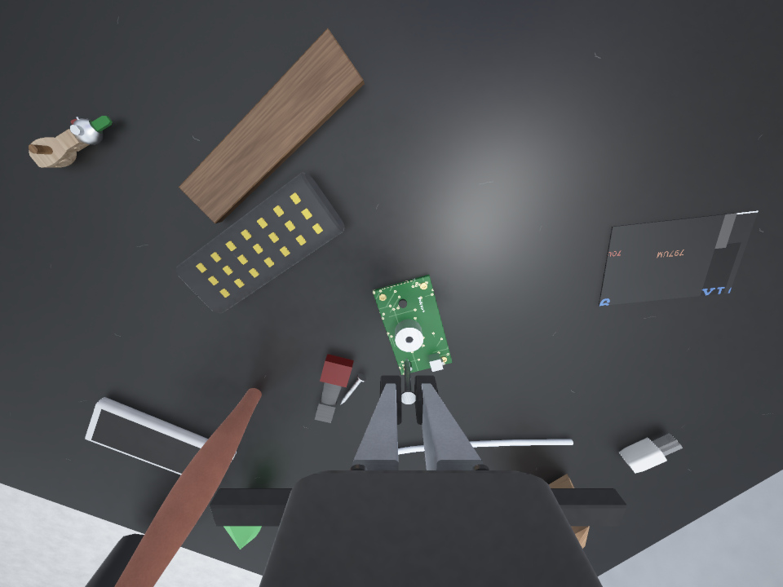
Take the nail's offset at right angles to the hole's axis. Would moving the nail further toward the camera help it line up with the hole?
No
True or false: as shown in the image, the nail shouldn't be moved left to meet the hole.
True
